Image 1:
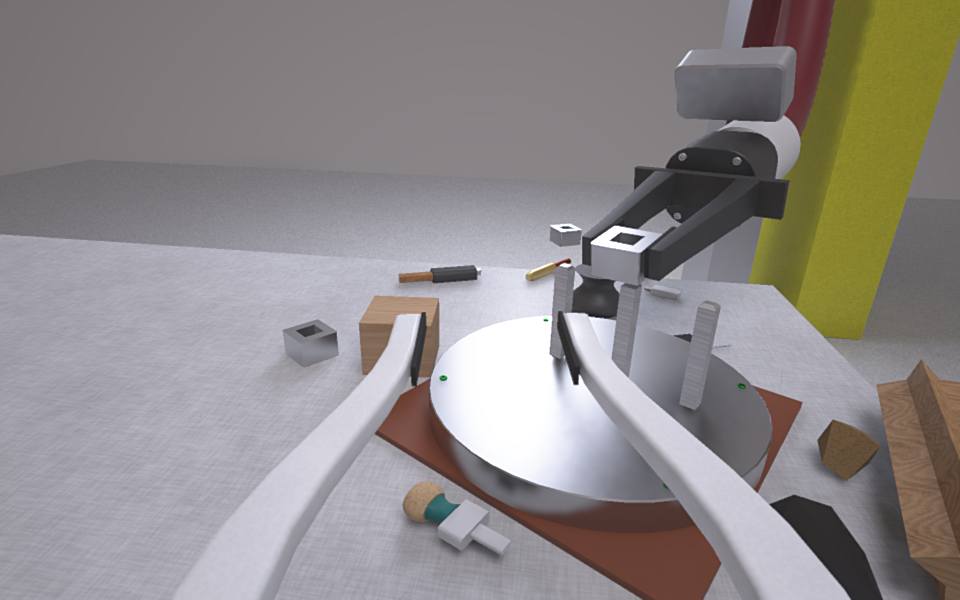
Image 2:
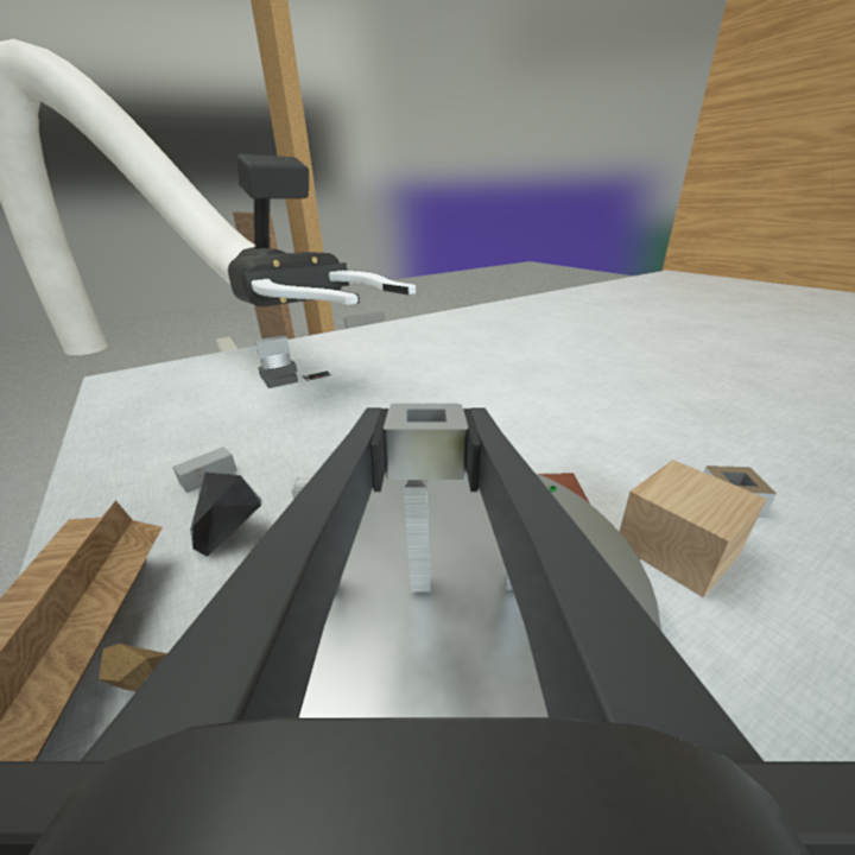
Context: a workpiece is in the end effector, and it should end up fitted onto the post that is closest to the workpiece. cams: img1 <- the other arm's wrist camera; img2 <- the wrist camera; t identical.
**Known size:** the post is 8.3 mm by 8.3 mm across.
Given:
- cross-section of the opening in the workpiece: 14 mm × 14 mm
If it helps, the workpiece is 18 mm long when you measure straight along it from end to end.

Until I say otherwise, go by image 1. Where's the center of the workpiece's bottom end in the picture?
[625, 270]
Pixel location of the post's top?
[631, 282]
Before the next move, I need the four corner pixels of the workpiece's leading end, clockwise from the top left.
[590, 275], [614, 256], [660, 265], [638, 286]
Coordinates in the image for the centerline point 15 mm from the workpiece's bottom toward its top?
[626, 244]
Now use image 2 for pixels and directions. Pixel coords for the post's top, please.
[415, 476]
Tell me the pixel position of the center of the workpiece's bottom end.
[426, 462]
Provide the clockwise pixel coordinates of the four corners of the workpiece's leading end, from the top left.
[391, 447], [460, 447], [466, 480], [385, 480]
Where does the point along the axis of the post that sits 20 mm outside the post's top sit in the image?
[412, 429]
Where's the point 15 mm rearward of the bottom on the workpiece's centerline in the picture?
[425, 423]
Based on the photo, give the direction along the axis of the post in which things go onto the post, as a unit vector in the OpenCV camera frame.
[0.03, 0.87, 0.49]
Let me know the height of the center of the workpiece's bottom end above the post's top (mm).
5.9 mm
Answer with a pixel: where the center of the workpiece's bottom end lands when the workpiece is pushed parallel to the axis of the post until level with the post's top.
[426, 475]
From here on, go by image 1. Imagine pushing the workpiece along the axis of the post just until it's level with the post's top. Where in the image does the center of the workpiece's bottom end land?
[624, 280]
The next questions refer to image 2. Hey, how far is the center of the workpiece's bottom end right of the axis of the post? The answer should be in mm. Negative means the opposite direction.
4.2
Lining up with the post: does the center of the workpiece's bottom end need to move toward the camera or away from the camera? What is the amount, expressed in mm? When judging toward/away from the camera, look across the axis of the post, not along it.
Toward, 0.3 mm
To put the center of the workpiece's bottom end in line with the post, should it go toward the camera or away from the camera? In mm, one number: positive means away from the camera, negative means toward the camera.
-0.3
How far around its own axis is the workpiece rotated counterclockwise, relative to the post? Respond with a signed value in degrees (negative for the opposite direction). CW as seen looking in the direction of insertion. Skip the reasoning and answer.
0
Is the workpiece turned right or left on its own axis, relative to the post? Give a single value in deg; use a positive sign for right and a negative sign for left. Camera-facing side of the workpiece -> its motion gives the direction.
0
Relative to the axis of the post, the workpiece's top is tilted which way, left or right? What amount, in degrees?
Right, 2 degrees
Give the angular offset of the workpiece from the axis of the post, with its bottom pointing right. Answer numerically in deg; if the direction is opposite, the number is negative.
-2
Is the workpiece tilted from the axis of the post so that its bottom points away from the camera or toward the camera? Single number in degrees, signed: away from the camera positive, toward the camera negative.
-8
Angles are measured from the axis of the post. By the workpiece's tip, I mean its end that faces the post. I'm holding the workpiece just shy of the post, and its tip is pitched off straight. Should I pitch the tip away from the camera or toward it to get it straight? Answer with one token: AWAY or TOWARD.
AWAY
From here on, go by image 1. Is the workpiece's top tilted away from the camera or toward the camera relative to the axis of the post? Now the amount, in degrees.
Toward, 7 degrees
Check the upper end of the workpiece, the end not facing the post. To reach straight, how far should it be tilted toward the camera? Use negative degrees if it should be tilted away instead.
-7°
